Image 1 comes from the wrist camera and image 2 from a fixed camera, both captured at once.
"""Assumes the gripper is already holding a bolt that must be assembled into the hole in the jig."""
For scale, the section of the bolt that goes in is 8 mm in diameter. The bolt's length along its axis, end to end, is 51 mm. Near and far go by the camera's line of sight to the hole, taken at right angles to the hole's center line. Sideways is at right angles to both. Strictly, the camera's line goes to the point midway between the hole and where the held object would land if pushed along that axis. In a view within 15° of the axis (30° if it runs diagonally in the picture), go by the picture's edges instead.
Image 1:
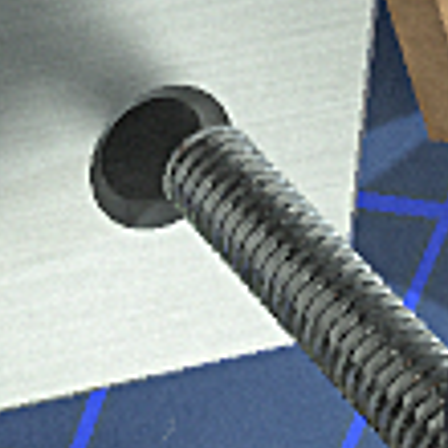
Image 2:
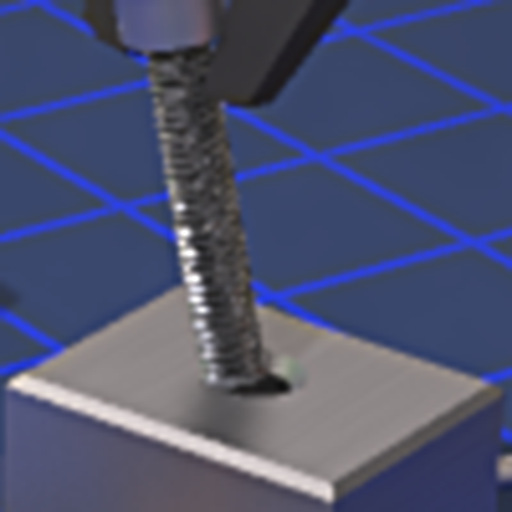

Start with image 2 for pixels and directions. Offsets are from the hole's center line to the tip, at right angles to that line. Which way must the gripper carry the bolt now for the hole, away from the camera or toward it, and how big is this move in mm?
Away from the camera, 2.4 mm.
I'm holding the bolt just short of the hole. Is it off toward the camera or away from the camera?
It's off toward the camera.
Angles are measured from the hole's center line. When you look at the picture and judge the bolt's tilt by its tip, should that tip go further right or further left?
The tip should go further left.
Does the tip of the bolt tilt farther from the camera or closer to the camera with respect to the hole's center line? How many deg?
1 degree closer
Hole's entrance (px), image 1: (162, 158)
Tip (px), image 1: (203, 164)
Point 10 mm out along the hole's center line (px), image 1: (220, 213)
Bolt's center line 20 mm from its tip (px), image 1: (342, 315)
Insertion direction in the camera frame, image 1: [-0.34, -0.52, 0.79]
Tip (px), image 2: (234, 373)
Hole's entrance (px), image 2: (254, 373)
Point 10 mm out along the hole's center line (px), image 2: (259, 295)
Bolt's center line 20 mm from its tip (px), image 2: (207, 215)
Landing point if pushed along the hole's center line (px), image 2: (233, 380)
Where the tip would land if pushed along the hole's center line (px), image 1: (198, 159)
